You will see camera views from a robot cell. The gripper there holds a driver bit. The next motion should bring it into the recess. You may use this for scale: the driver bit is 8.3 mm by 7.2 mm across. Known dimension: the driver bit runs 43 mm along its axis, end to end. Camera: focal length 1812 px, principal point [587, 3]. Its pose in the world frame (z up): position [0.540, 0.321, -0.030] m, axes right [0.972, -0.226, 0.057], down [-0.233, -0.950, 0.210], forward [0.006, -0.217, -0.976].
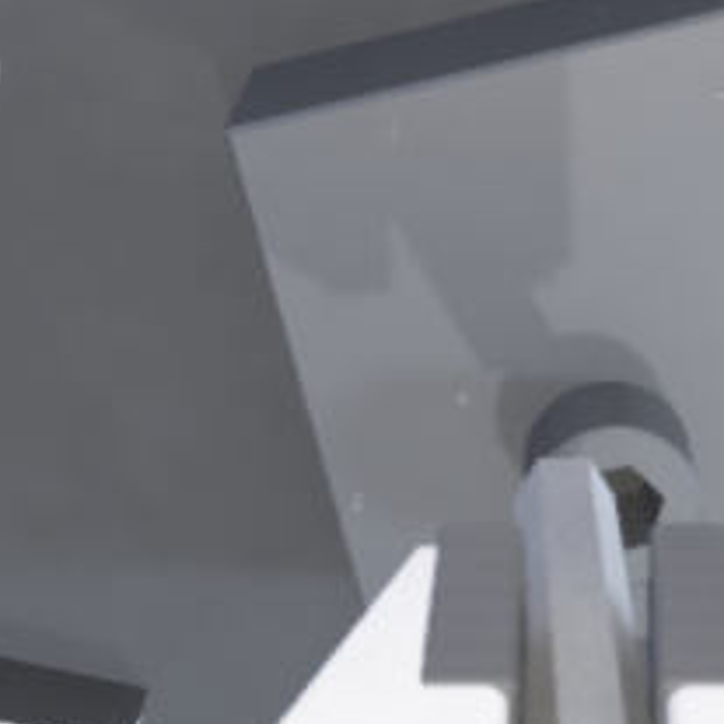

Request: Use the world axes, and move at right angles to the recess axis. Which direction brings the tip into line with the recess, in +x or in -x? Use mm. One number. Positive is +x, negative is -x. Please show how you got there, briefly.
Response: Move right ≈ 4.2 mm, along [0.99, -0.12, 0.00]
Move away from the camera ≈ 5.0 mm, along [-0.12, -0.99, 0.00]
x: 4.2 × 0.99 + 5.0 × -0.12 = 3.6 mm
Answer: 3.6
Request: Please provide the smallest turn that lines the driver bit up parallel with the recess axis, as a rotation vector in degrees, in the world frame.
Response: [0, 0, 0]
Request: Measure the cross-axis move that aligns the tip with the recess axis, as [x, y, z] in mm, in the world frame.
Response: [3.6, -5.5, 0.0]
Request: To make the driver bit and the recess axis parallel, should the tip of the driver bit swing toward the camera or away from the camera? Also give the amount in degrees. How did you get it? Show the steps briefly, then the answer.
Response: Tip at [563, 495]
30 mm back along its center line: [585, 707]
If it were straight, that would be at [583, 707]
The difference has a component of 0.3 px toward the camera
At about 13.33 px/mm, that's 0.3 / 13.33 = 0.0 mm
Its back end leans asin(0.0 / 30) = 0° that way
Answer: 0°
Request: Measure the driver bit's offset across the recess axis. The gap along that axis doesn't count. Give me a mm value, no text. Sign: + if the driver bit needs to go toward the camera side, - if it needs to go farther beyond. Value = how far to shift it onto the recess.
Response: -5.0
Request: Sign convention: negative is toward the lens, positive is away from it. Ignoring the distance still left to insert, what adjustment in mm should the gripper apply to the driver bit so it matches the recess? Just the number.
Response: 5.0
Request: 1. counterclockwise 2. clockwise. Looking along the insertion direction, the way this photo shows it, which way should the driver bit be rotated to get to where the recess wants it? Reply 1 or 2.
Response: 1
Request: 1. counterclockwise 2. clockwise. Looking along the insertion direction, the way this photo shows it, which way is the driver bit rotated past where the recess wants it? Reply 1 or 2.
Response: 2
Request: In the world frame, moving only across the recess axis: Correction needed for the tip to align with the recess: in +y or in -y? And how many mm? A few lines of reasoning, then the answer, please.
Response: Move right ≈ 4.2 mm, along [0.99, -0.12, 0.00]
Move away from the camera ≈ 5.0 mm, along [-0.12, -0.99, 0.00]
y: 4.2 × -0.12 + 5.0 × -0.99 = -5.5 mm
Answer: -y, 5.5 mm
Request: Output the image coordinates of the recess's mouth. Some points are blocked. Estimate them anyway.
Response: [615, 510]
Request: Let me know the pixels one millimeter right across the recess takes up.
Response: 11.5
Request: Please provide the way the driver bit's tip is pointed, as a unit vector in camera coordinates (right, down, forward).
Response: [-0.06, -0.21, 0.98]
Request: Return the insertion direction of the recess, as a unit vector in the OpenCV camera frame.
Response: [-0.06, -0.21, 0.98]
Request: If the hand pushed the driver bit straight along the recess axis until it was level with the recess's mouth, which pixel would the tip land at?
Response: [560, 464]
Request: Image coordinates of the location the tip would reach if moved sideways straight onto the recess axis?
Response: [619, 543]
